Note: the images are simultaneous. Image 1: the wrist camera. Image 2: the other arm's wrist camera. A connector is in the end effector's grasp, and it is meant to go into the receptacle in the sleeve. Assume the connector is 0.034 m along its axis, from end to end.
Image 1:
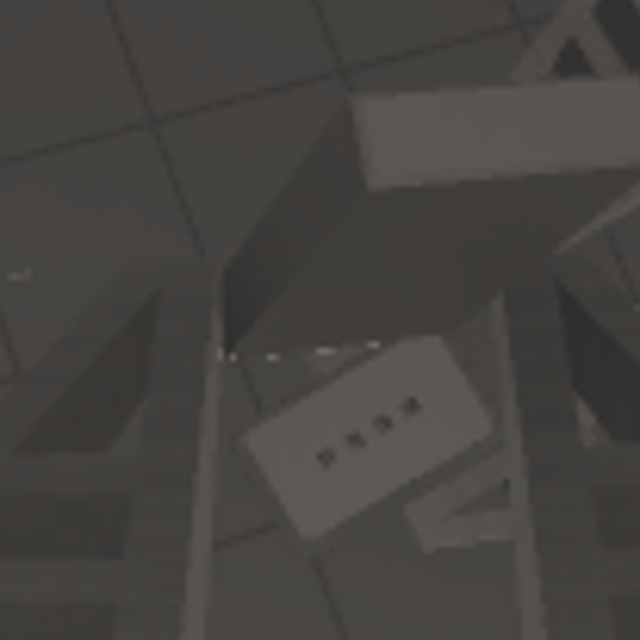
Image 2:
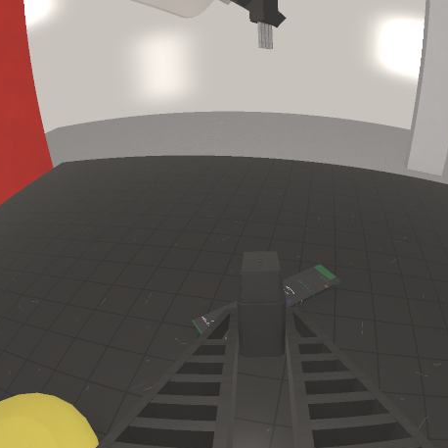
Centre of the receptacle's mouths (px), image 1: (368, 432)
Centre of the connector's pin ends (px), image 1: (298, 345)
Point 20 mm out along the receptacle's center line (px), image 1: (369, 415)
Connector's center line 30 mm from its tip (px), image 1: (480, 158)
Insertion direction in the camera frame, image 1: [0.06, 0.17, 0.98]
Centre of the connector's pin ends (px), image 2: (266, 48)
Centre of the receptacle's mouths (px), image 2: (260, 260)
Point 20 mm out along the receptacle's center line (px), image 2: (258, 185)
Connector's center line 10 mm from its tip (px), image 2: (264, 13)
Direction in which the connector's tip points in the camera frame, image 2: [0.04, 0.76, 0.64]
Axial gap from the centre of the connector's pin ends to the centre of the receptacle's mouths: 56.8 mm
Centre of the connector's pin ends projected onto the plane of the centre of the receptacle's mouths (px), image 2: (270, 257)
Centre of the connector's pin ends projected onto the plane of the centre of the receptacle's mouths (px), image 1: (321, 419)
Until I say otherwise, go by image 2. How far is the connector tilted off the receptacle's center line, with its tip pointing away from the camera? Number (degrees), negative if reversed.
17
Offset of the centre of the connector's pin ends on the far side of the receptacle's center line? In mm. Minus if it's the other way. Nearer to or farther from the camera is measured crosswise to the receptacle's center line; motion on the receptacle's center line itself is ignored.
2.7
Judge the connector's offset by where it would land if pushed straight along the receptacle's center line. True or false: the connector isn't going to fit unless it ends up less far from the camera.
True
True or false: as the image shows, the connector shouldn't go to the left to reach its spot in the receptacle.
False
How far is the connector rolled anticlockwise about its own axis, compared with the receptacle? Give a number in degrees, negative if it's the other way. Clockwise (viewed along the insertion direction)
-22
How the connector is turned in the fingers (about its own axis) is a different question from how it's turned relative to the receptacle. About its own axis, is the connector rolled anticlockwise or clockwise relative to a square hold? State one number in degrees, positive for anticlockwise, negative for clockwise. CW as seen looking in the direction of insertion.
9
